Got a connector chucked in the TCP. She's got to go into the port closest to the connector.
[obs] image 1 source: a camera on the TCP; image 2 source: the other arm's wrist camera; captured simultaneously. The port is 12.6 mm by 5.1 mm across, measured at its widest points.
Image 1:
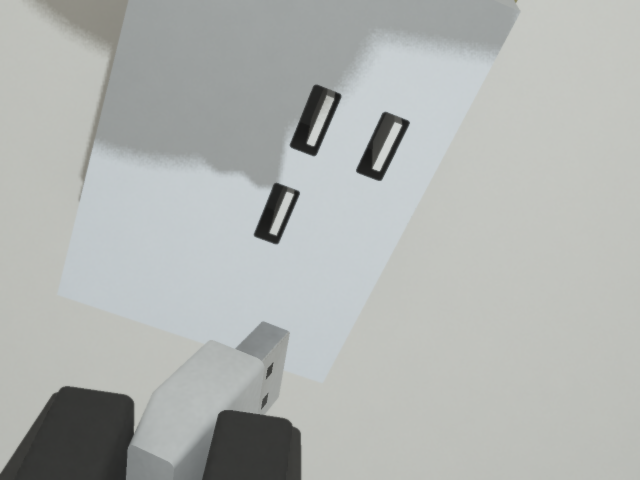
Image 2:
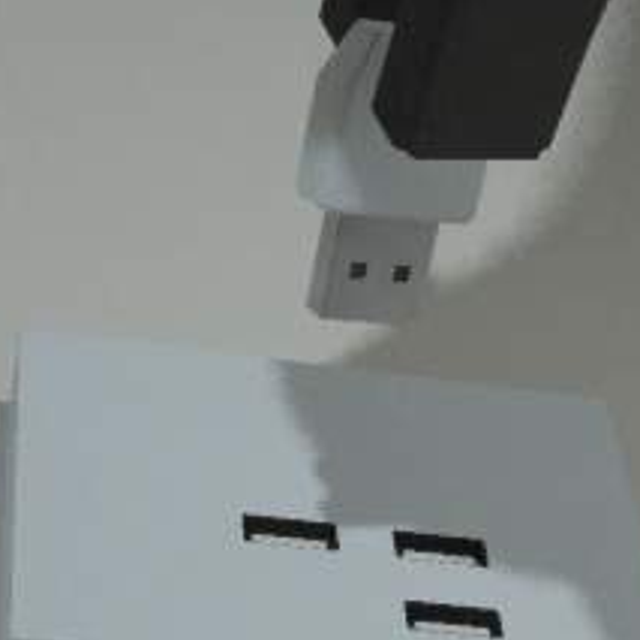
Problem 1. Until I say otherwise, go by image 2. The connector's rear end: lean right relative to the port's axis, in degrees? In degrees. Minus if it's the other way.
-5
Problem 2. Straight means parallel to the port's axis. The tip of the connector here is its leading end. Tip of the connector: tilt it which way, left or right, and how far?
5° to the left
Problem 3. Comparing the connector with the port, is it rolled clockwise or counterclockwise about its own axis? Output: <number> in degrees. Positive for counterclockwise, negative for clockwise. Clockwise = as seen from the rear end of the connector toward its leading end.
13
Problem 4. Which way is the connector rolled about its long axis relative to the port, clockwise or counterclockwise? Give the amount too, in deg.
13 degrees counterclockwise
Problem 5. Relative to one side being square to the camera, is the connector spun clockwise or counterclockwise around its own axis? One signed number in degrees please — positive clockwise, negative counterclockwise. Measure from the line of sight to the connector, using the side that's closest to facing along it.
-27
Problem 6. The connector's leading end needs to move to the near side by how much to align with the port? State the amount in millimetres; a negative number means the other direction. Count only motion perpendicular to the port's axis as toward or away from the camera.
-4.1
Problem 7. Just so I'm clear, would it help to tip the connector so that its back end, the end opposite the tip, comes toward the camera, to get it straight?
Yes
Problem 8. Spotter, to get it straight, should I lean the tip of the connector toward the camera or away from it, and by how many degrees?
Away from the camera, 20°
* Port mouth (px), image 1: (276, 214)
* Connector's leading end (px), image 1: (271, 359)
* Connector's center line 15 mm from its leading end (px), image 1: (218, 418)
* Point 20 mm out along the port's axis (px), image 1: (262, 276)
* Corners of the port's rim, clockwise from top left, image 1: (274, 181), (301, 191), (278, 245), (252, 236)
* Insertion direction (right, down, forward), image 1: [0.06, -0.53, 0.85]
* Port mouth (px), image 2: (290, 532)
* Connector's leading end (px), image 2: (360, 316)
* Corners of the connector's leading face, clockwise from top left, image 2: (304, 307), (400, 313), (417, 326), (319, 320)
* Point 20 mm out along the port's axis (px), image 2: (328, 413)
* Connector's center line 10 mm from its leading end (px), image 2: (380, 227)
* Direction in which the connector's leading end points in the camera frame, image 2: [-0.16, 0.87, 0.46]
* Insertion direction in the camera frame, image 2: [-0.17, 0.65, 0.74]
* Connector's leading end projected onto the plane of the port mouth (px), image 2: (285, 553)
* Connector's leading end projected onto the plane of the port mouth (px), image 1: (294, 226)
